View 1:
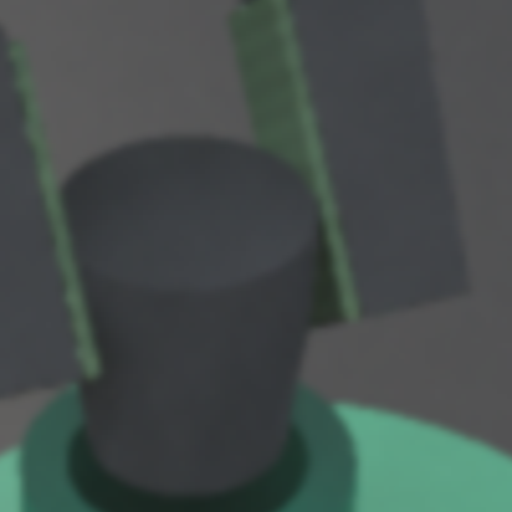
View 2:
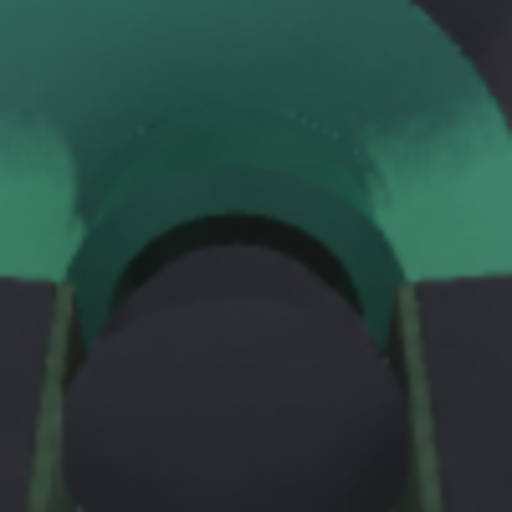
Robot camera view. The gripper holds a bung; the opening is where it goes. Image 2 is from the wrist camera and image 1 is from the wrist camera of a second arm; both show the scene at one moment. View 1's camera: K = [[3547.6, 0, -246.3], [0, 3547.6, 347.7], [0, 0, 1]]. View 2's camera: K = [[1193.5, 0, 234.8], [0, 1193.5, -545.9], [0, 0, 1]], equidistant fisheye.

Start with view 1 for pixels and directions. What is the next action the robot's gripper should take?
It's lined up and straight, so slide it straight in.

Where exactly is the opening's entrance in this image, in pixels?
[187, 458]

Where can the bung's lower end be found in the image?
[187, 431]

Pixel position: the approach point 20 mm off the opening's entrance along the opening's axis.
[185, 270]

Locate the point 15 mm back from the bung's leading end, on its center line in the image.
[185, 289]

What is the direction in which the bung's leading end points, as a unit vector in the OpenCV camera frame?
[0.08, 0.79, 0.61]

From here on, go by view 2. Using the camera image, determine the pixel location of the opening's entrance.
[235, 328]

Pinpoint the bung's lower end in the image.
[235, 339]

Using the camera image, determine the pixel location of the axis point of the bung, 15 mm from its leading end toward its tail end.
[235, 404]

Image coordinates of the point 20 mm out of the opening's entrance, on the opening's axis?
[235, 415]

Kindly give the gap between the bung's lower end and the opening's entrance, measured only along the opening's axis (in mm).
3.0

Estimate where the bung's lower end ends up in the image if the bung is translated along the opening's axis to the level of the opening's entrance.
[235, 327]

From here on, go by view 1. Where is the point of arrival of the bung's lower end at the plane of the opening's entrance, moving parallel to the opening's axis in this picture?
[187, 459]
